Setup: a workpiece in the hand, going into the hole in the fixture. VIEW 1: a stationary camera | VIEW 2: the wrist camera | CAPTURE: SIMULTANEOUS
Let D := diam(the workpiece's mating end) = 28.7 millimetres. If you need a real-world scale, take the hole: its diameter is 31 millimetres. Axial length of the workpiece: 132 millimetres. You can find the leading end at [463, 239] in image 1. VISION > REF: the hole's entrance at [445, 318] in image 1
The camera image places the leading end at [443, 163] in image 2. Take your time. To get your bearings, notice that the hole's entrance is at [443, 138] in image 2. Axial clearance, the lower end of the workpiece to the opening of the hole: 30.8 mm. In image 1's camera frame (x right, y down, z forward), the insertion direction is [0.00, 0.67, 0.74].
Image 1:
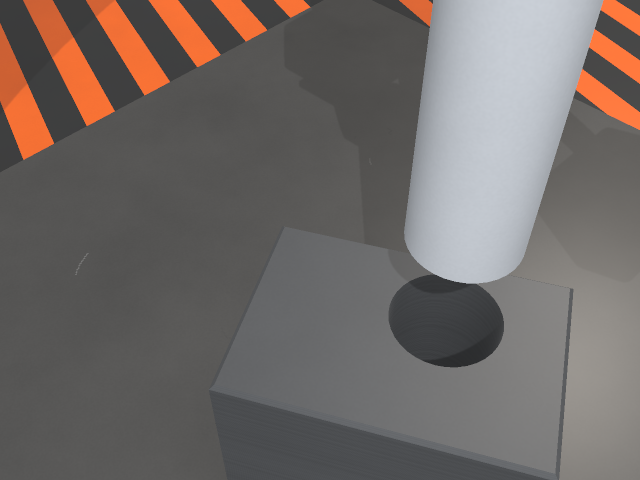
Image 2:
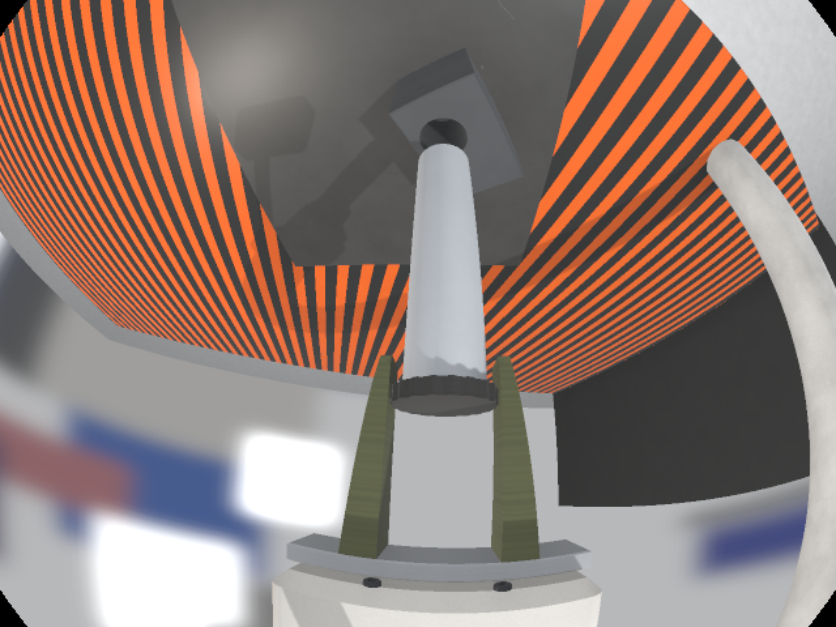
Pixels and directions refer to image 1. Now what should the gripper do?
It's lined up and straight, so guide it straight in.
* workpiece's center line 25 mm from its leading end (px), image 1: [481, 160]
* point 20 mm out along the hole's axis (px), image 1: [456, 270]
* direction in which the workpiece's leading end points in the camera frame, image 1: [0.00, 0.68, 0.73]
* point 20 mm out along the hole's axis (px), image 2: [444, 154]
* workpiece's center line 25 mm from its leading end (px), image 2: [444, 190]
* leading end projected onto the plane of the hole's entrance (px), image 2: [442, 138]
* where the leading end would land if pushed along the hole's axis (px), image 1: [447, 316]
